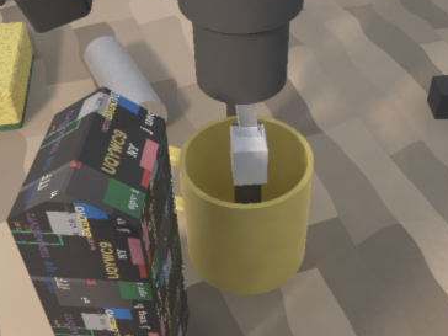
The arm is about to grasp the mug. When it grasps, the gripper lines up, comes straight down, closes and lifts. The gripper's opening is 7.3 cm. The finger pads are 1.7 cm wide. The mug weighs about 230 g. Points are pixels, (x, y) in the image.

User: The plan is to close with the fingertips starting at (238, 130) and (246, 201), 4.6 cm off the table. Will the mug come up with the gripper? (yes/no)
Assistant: yes
